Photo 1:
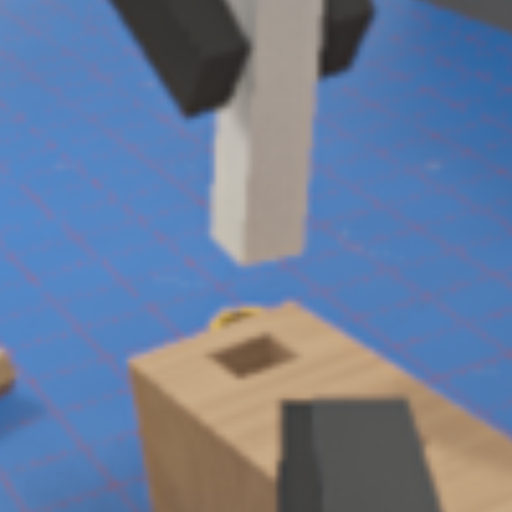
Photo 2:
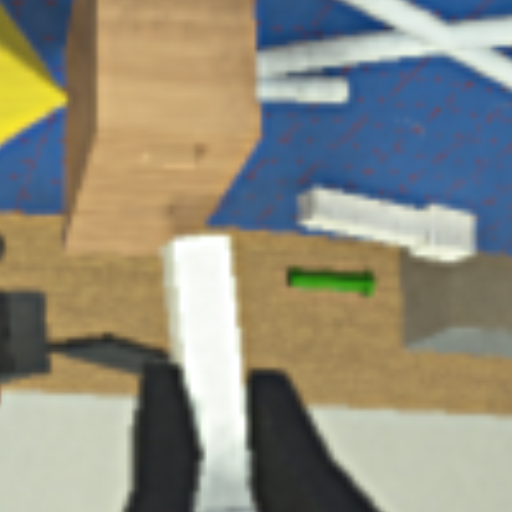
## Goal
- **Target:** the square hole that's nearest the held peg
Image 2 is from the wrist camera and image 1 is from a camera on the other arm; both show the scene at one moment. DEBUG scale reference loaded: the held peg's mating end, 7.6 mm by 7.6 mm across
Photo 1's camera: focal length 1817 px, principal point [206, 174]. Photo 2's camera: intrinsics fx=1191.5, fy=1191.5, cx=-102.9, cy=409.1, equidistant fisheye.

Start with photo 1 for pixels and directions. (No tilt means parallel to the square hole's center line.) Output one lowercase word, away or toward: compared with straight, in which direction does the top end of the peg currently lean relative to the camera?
toward
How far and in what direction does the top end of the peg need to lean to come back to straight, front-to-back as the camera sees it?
5° away from the camera
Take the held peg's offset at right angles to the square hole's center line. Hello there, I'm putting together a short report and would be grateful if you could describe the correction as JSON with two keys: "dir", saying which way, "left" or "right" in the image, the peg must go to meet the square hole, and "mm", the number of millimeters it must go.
{"dir": "left", "mm": 1.9}
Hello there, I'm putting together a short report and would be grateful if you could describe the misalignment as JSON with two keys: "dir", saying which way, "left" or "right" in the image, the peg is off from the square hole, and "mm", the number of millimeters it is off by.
{"dir": "right", "mm": 1.9}
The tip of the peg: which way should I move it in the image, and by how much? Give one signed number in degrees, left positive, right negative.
-10°
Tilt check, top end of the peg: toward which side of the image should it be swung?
Left
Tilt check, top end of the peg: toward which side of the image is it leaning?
Right
